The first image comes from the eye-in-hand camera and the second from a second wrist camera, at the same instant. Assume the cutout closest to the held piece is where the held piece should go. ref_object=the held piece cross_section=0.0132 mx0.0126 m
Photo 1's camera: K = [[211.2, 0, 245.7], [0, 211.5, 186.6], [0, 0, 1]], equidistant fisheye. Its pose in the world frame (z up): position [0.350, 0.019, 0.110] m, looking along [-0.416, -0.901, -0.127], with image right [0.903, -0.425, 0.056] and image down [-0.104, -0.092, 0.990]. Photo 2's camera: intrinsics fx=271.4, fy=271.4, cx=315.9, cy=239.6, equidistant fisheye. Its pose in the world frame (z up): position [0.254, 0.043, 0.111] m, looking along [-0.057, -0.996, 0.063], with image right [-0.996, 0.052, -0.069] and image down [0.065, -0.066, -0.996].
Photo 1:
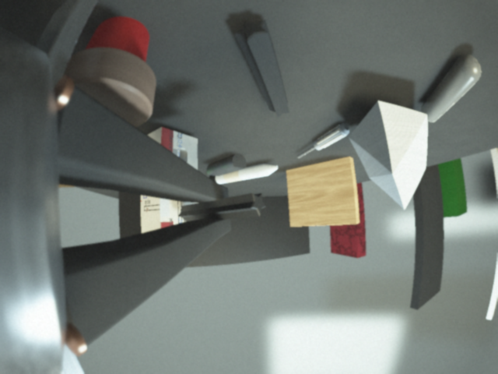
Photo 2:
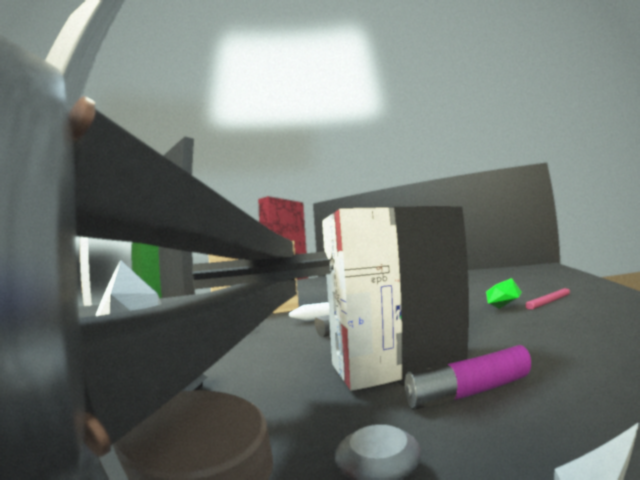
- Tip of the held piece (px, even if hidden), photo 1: (185, 213)
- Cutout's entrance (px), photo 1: (184, 213)
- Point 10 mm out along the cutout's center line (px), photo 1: (193, 212)
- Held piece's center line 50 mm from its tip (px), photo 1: (231, 207)
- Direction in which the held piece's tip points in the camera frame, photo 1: [-0.75, 0.16, 0.64]
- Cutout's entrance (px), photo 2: (332, 263)
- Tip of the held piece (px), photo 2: (327, 263)
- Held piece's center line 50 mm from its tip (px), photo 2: (234, 274)
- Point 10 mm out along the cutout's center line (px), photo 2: (314, 264)
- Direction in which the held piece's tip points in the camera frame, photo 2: [0.94, -0.08, 0.32]
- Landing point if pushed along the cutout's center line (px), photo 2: (332, 263)
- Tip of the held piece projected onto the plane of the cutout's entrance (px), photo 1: (183, 213)

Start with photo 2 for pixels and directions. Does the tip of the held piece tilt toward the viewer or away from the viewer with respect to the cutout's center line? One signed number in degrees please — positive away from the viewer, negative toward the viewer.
+8.1

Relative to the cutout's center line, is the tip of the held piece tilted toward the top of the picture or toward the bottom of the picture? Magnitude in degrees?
Up, 2.3 degrees

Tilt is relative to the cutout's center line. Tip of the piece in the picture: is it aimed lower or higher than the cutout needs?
higher

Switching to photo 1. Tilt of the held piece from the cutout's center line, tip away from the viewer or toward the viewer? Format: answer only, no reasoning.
Away
